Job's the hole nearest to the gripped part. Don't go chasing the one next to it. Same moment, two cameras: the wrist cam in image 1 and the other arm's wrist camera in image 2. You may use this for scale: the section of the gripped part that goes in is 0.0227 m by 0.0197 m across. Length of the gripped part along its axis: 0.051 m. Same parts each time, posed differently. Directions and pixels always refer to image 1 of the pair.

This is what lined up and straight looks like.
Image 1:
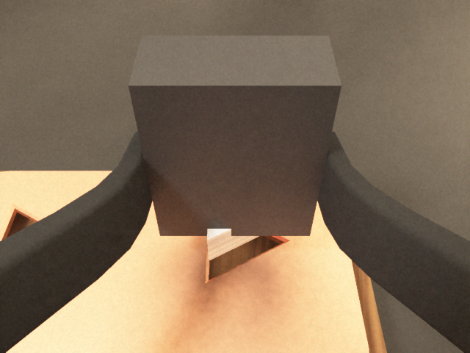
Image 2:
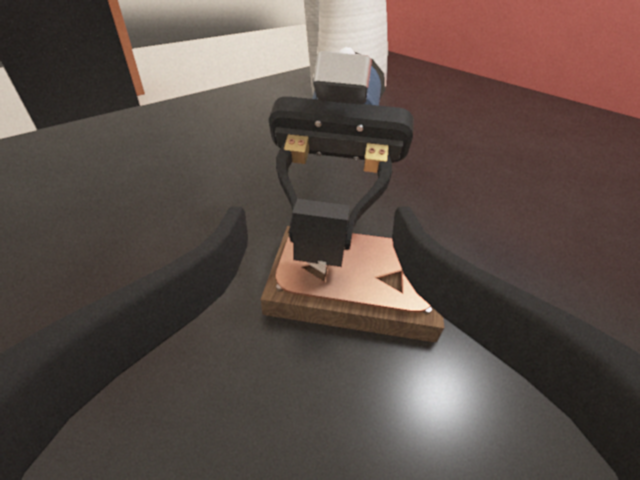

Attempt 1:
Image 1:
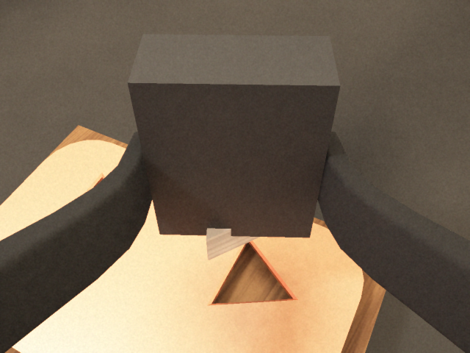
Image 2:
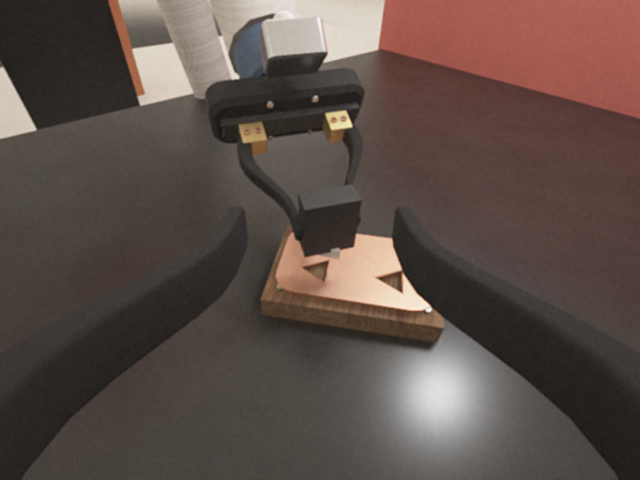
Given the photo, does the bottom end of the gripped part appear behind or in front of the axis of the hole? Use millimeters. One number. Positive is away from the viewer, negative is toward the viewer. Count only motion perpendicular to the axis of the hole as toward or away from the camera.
4.4
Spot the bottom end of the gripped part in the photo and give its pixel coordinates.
(235, 225)
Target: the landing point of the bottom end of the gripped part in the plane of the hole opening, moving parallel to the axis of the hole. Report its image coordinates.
(238, 265)
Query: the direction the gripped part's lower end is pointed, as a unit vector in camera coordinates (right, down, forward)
[0.00, 0.68, 0.73]
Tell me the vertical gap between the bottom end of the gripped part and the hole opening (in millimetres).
23.1 mm
